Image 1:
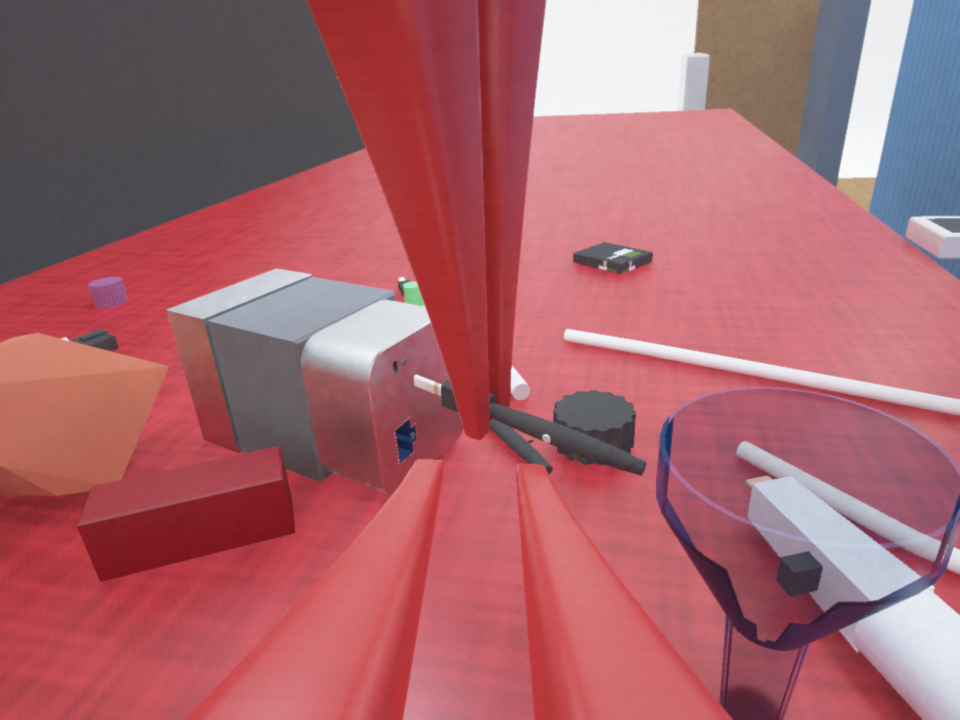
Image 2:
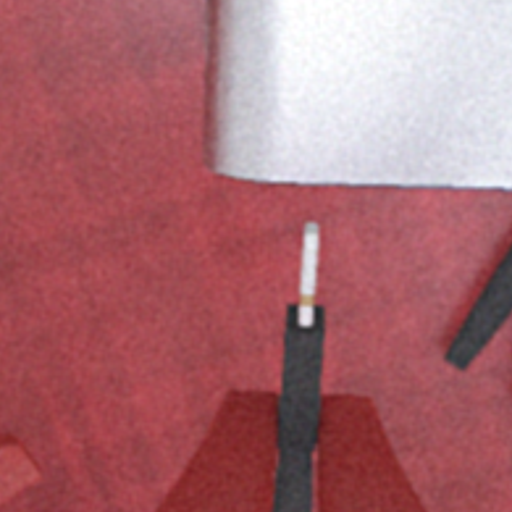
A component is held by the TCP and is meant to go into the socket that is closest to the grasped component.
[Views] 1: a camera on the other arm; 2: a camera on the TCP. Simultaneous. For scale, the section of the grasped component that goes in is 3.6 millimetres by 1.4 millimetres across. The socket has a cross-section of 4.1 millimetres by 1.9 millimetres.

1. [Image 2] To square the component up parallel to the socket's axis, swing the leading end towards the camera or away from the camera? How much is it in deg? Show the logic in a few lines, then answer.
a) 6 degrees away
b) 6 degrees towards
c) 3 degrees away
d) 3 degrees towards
Leading end at (311, 229)
30 mm back along its center line: (294, 475)
If it were straight, that would be at (300, 490)
The difference has a component of 13.7 px away from the camera
At about 4.09 px/mm, that's 13.7 / 4.09 = 3.3 mm
Its rear end leans asin(3.3 / 30) = 6° that way, so its leading end points towards the camera
Final answer: a
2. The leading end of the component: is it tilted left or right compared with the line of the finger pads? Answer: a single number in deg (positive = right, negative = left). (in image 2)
+1
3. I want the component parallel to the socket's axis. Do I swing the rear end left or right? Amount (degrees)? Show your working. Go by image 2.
Leading end at (311, 229)
30 mm back along its center line: (294, 475)
If it were straight, that would be at (300, 490)
The difference has a component of 6.5 px left
At about 8.92 px/mm, that's 6.5 / 8.92 = 0.7 mm
Its rear end leans asin(0.7 / 30) = 1° that way, so its leading end points right
Final answer: Right, 1 degree
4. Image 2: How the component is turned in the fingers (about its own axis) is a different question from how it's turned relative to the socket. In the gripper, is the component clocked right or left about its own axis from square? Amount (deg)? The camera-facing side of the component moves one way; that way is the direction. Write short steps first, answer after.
Across its leading end, its midline runs from (305, 228) to (318, 229)
Square in the fingers, that would run from (305, 228) to (318, 229)
So it's rolled about 0°
Final answer: 0 degrees
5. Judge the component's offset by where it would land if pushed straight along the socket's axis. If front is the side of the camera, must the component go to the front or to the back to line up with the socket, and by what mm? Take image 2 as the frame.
To the front, 2.6 mm.
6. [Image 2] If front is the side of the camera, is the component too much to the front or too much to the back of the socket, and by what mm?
Too much to the back, 2.6 mm.
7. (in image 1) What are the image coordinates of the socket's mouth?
(395, 367)
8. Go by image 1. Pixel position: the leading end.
(415, 380)
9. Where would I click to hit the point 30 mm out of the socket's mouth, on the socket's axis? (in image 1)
(485, 389)
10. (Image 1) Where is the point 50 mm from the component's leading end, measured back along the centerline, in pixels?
(578, 443)
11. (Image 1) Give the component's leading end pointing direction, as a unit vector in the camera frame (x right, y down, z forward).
[-0.84, -0.29, 0.45]
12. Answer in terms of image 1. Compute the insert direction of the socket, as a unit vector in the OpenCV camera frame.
[-0.85, -0.19, 0.49]
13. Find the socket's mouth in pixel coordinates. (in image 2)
(315, 171)
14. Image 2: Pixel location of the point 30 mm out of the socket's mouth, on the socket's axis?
(303, 444)
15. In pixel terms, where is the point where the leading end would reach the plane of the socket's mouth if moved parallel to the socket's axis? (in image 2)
(314, 165)
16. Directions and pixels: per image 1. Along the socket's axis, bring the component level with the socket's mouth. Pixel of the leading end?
(396, 375)
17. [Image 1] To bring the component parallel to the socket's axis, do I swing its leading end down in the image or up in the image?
Down
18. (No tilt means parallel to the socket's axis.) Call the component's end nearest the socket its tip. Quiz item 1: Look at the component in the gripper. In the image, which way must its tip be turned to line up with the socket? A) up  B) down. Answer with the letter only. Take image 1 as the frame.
B
